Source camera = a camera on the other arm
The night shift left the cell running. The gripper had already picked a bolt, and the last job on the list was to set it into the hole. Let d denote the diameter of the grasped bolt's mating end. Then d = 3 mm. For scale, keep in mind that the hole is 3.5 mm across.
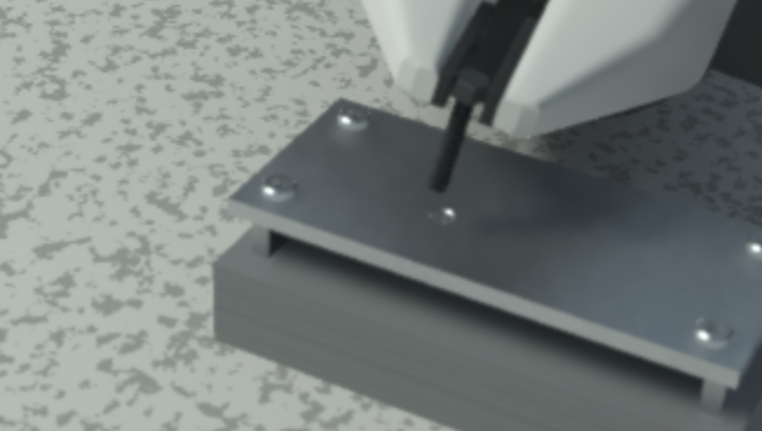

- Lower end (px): [436, 187]
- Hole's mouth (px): [441, 216]
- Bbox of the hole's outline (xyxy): [430, 210, 453, 223]
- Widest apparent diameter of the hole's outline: 24 px
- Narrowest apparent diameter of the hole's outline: 13 px
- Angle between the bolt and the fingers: 90°
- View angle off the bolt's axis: 55°
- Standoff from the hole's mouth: 6.9 mm
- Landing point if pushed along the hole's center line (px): [433, 227]

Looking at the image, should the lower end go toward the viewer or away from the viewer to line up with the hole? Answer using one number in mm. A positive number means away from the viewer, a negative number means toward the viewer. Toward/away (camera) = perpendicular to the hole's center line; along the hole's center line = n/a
+2.9

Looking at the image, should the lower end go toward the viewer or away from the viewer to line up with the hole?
Away

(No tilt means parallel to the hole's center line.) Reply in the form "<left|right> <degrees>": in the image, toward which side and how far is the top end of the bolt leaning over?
right 12

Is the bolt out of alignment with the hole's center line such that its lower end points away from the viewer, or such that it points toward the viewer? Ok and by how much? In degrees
2° away
